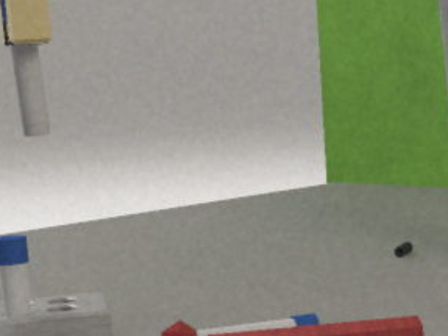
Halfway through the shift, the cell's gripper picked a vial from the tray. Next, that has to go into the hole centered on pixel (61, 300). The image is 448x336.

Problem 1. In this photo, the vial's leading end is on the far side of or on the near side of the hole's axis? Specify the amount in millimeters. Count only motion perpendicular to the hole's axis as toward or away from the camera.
Hard to tell from this view: probably between 14.0 mm to the near side and 2.0 mm to the far side. I'd look again from closer, or from another side.

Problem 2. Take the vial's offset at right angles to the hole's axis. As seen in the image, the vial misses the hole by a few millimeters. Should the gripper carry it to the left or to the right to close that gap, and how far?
To the right, 2.7 mm

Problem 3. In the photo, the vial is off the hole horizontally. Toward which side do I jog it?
The right side
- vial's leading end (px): [37, 135]
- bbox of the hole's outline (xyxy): [46, 297, 76, 303]
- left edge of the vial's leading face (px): [25, 136]
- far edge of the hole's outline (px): [61, 298]
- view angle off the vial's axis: 86 degrees
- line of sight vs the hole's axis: 80 degrees
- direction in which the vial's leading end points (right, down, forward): [0.09, 0.96, 0.25]
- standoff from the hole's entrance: 72.1 mm
